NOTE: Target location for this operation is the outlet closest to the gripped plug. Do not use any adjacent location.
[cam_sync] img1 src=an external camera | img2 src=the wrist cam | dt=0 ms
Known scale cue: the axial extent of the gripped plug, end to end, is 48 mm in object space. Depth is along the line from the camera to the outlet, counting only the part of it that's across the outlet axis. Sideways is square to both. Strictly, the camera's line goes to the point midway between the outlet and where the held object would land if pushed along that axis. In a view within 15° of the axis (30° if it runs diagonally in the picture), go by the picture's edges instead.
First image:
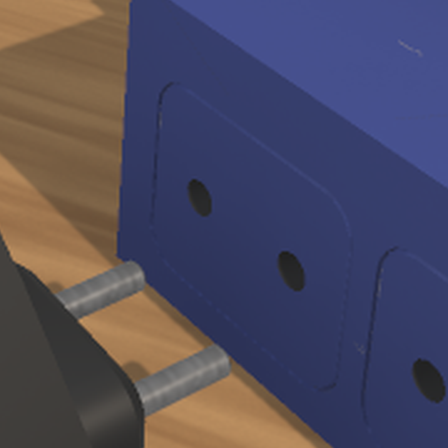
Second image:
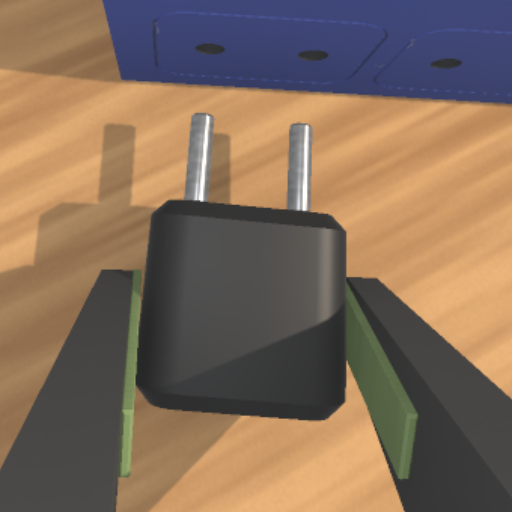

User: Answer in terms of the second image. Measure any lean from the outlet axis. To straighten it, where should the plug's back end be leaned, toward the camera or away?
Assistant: It should be leaned toward the camera.
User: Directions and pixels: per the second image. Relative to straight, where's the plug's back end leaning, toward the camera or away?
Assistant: It's leaning away from the camera.
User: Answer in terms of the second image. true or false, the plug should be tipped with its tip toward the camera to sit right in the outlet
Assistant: false
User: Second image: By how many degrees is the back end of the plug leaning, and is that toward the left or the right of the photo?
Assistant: 2°, toward the left.
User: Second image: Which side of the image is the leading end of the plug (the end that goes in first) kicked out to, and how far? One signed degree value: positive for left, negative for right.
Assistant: -2°
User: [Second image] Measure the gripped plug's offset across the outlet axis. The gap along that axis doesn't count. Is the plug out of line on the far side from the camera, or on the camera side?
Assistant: On the far side from the camera, 10 mm.
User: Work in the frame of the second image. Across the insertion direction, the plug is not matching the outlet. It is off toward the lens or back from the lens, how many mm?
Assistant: Back from the lens, 10 mm.
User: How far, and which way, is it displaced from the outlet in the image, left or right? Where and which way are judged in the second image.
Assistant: 2 mm left
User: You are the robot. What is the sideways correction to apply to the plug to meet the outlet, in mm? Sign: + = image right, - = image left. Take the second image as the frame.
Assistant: +2 mm
